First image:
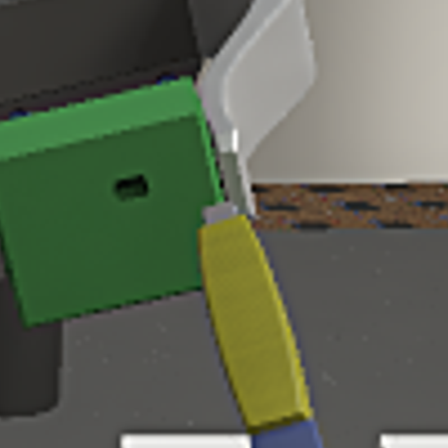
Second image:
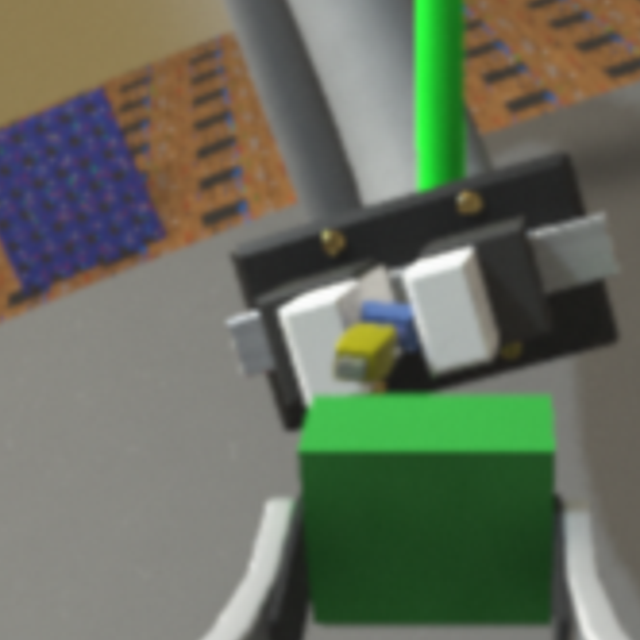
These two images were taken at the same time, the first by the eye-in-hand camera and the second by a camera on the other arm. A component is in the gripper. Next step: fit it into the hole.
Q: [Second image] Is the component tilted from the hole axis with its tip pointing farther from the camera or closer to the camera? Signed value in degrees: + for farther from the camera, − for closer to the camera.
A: -17.0
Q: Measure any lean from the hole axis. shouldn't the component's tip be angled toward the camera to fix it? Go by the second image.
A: no
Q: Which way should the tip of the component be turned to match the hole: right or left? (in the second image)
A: Right
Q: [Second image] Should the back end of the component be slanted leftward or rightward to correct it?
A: It should be slanted leftward.
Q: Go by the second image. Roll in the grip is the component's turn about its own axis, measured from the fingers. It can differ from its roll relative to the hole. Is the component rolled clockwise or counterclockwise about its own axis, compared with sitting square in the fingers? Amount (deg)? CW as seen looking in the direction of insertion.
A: Can't tell exactly from this view: probably between 11.0 degrees counterclockwise and 45.0 degrees counterclockwise. A closer look or another angle would help.
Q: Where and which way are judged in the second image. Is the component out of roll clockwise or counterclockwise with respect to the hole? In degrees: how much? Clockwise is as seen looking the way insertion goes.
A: Can't tell exactly from this view: probably between 8.0 degrees clockwise and 26.0 degrees counterclockwise. I'd look again from closer, or from another side.
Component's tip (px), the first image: (219, 212)
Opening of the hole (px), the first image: (131, 188)
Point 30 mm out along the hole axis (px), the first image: (149, 266)
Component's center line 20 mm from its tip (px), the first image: (248, 318)
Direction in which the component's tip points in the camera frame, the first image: [0.00, -0.54, 0.84]
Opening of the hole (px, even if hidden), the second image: (405, 451)
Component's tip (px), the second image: (349, 371)
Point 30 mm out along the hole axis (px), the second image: (417, 355)
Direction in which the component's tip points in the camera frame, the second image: [-0.02, 0.24, -0.97]
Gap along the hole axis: 21.5 mm
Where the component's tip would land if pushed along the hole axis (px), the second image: (332, 441)
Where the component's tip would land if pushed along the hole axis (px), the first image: (199, 161)
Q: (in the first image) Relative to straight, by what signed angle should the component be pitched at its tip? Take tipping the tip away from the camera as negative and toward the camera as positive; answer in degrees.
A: -17.4°
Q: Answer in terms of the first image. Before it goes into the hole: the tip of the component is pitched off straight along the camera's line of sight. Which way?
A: Toward the lens
